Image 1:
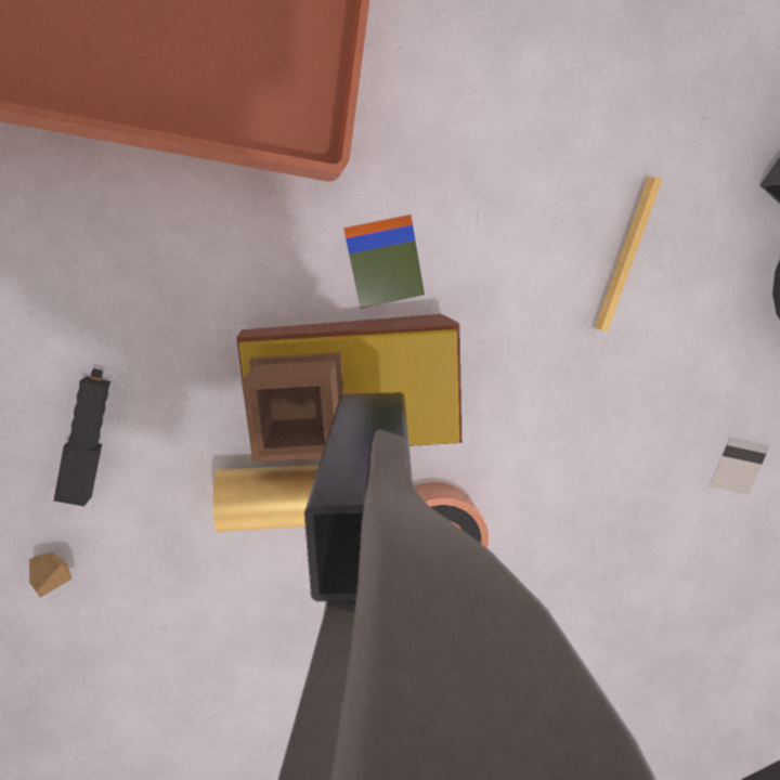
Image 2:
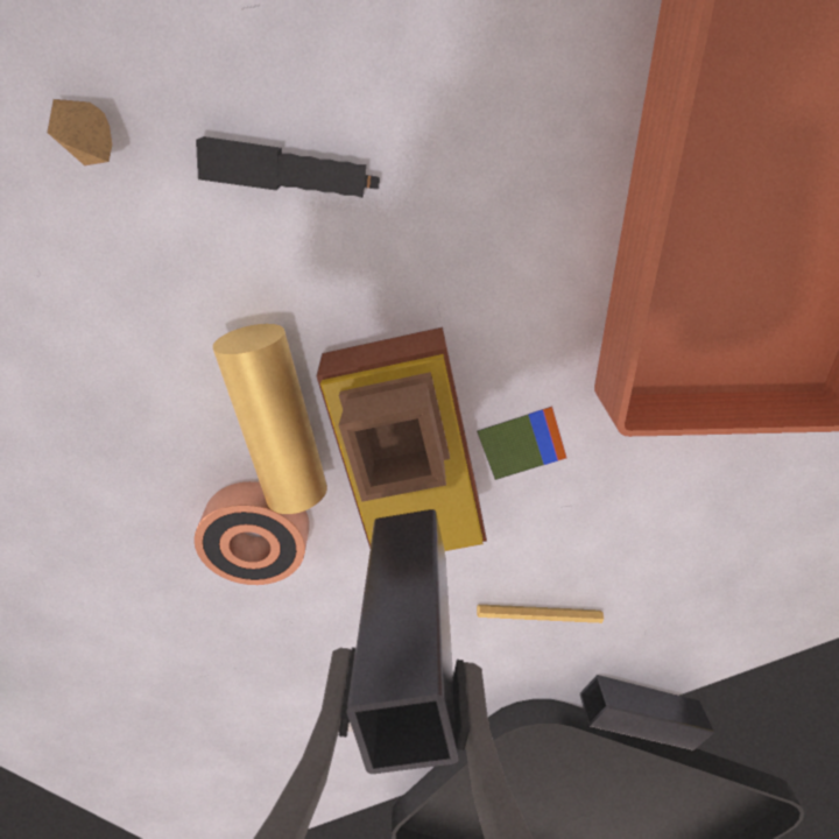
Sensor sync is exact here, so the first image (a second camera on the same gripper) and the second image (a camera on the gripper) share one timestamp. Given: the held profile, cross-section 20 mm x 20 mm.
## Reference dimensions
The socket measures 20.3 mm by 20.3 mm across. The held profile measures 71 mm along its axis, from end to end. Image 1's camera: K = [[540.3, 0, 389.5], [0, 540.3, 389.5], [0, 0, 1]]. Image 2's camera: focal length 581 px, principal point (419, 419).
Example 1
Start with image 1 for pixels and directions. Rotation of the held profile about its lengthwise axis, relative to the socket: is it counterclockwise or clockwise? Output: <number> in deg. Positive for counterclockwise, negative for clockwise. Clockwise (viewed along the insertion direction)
-1.5
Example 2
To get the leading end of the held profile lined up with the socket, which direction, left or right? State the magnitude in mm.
25.6 mm left
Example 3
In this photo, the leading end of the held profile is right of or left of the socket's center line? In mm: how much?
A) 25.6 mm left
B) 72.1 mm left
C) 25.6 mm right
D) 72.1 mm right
C
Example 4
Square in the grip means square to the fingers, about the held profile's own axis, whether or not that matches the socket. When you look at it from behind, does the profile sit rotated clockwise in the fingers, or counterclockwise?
counterclockwise
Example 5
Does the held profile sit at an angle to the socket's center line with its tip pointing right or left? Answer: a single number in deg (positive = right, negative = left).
1.4
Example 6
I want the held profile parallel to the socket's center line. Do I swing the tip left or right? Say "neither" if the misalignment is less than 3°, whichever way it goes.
neither
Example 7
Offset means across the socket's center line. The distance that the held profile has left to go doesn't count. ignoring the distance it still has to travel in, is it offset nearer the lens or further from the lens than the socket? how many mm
nearer the lens, 7.4 mm
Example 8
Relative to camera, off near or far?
Near
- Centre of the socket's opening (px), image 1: (290, 419)
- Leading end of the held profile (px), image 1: (373, 424)
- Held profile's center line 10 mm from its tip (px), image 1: (372, 435)
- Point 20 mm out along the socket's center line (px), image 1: (280, 442)
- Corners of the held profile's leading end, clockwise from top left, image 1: (339, 394), (404, 392), (406, 453), (342, 454)
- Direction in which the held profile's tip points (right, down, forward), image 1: [0.00, -0.28, 0.96]
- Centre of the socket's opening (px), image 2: (393, 456)
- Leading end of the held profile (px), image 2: (410, 540)
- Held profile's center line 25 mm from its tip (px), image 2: (408, 591)
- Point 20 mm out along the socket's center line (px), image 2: (391, 488)
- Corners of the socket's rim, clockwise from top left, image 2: (353, 433), (418, 420), (432, 477), (370, 489)
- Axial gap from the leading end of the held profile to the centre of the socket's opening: 7.6 mm
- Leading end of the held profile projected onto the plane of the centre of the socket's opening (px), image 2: (410, 526)
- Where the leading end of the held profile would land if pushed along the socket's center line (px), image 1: (373, 416)
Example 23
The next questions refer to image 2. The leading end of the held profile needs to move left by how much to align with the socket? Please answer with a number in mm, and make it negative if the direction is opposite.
6.3
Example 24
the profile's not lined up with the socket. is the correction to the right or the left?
to the left
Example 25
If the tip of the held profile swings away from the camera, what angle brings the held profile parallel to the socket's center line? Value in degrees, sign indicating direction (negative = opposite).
-1.5
